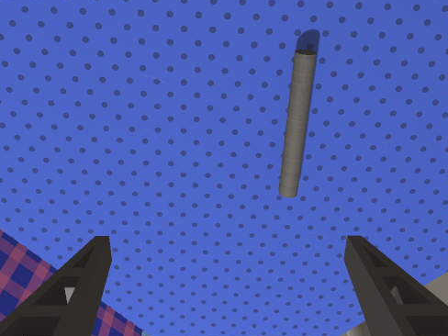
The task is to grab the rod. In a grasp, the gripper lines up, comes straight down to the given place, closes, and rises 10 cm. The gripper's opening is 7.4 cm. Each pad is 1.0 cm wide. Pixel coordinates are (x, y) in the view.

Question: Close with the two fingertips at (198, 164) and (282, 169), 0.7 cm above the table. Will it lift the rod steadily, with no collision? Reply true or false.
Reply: false
